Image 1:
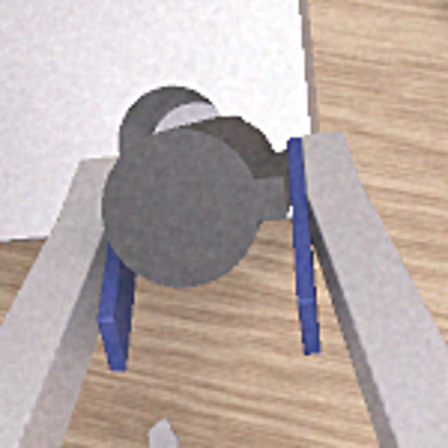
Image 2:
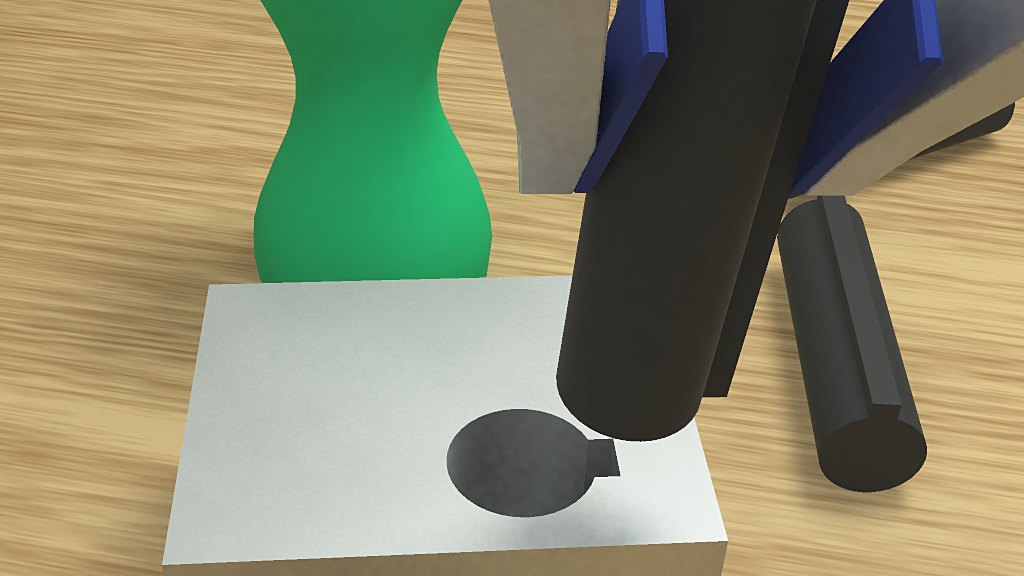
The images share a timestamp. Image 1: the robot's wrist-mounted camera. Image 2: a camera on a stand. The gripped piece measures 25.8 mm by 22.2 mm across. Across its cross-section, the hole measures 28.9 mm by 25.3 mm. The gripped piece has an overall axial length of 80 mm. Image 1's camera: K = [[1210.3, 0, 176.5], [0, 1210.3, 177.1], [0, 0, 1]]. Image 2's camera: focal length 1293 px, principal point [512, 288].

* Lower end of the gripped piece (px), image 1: [224, 170]
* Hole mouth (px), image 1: [171, 141]
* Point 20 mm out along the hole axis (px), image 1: [155, 134]
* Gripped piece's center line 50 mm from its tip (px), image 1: [200, 190]
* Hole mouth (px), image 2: [521, 460]
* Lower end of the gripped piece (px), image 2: [628, 383]
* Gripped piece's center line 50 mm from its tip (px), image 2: [688, 120]
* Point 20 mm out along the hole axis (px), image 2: [525, 371]
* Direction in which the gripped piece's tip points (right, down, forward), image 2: [-0.08, 0.71, 0.70]
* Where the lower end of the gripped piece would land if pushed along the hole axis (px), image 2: [615, 498]
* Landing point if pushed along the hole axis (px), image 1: [239, 176]
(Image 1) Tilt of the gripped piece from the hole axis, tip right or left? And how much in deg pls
Left, 3.2°
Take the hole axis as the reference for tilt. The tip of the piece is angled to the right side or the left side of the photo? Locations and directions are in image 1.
It is angled to the left side.
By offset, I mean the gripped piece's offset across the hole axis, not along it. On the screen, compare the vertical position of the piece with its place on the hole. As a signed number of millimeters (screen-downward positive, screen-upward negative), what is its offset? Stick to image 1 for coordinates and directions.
+8.1 mm
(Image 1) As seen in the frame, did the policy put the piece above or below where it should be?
Below
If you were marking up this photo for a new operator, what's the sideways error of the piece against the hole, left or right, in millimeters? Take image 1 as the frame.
Right, 15.4 mm
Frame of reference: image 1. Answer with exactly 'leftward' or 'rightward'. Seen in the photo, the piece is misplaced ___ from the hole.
rightward
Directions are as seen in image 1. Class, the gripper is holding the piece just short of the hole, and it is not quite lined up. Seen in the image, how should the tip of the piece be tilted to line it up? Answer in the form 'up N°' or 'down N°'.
down 6.6°
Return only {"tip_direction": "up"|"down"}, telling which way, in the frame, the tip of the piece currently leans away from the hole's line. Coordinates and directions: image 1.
{"tip_direction": "up"}
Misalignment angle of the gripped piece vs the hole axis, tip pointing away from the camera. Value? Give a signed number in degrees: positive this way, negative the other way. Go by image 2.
6.3
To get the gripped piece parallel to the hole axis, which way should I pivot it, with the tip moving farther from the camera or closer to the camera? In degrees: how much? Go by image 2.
Closer, 6.3°
